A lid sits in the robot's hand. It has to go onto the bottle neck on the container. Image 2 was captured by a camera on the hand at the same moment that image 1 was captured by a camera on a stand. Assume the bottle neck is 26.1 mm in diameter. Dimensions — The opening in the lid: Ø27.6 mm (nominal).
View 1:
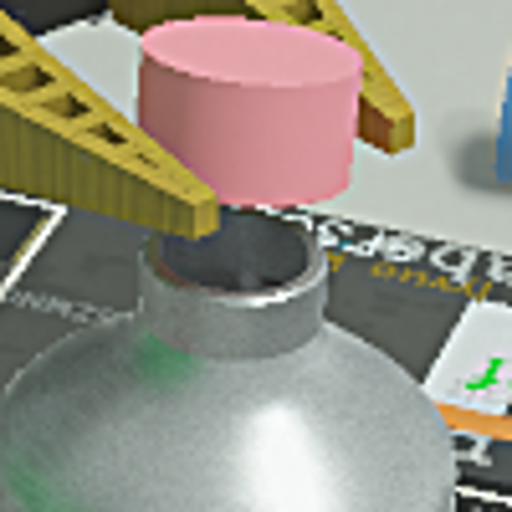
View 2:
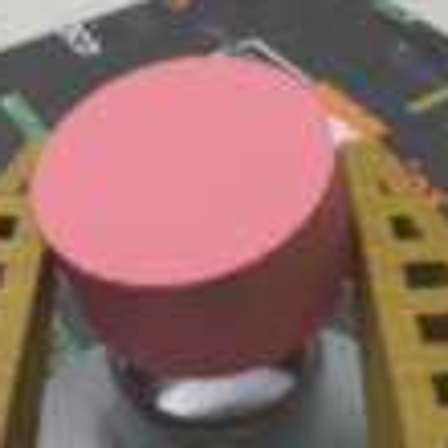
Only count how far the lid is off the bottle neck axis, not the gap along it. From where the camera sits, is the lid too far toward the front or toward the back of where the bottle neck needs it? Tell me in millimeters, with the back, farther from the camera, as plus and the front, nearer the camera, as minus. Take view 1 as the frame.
-0.9 mm
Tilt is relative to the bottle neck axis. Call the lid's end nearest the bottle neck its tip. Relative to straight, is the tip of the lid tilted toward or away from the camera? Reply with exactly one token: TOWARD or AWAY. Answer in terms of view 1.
TOWARD
